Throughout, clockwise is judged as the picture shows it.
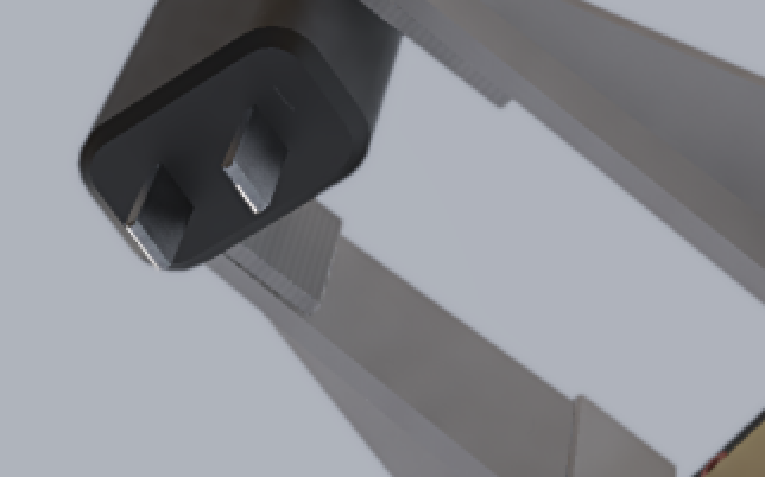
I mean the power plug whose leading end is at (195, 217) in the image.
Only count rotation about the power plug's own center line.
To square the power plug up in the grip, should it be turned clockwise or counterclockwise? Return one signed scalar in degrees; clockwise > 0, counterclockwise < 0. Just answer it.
-17
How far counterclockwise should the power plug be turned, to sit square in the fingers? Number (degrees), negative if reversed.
17
